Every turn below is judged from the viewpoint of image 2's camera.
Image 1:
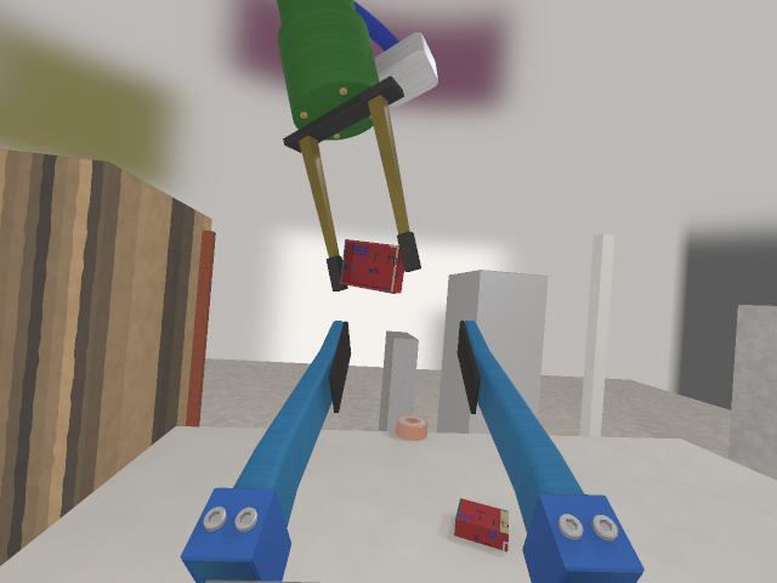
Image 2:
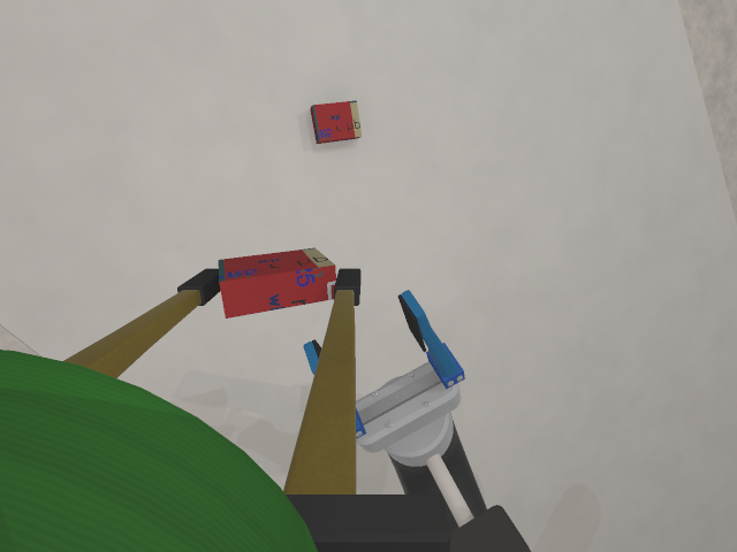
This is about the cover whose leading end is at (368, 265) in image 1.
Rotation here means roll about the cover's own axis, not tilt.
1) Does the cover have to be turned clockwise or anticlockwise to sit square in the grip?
clockwise

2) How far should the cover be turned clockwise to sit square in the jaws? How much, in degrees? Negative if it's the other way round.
22

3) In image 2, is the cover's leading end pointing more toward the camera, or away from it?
away
